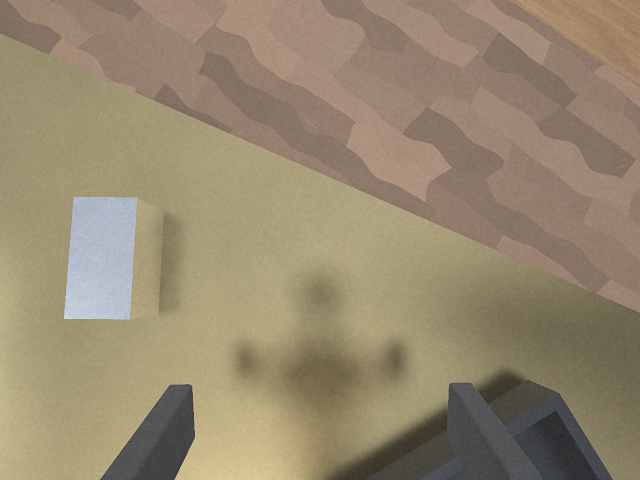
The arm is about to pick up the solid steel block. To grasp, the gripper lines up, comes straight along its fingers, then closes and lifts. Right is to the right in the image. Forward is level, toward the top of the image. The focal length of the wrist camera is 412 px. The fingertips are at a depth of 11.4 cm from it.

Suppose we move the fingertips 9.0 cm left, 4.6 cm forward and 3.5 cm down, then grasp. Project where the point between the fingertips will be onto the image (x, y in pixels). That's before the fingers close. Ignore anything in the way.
(78, 254)

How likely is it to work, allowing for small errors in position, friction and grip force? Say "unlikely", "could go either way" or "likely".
likely

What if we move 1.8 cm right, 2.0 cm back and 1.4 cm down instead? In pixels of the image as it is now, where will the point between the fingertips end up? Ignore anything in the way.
(379, 465)

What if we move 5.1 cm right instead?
(505, 410)

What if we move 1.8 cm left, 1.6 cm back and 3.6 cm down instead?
(270, 426)
